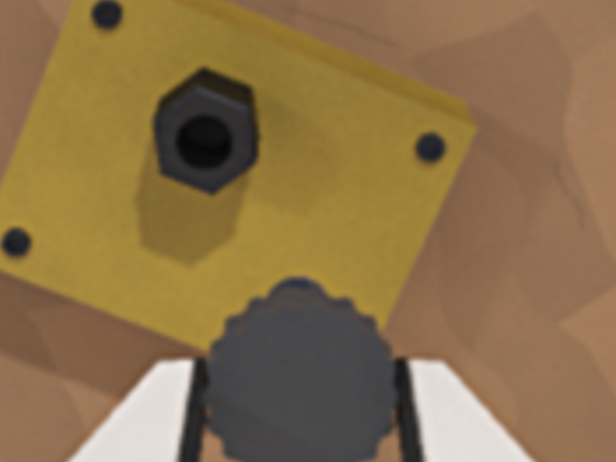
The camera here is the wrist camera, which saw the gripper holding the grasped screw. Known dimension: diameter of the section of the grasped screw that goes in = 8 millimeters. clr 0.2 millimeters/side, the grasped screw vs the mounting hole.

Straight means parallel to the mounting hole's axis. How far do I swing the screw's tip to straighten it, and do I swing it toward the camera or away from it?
2°, toward the camera

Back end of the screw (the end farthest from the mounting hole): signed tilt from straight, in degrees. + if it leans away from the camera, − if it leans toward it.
-2°

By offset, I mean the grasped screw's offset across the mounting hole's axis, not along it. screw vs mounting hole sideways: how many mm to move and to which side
14.2 mm, left

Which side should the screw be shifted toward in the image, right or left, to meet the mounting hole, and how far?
Left, 14.2 mm

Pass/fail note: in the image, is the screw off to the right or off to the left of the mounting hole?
Off to the right

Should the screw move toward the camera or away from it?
toward

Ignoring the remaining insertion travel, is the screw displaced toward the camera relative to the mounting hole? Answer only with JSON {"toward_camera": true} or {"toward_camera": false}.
{"toward_camera": false}

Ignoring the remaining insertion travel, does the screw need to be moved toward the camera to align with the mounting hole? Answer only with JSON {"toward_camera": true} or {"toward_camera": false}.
{"toward_camera": true}
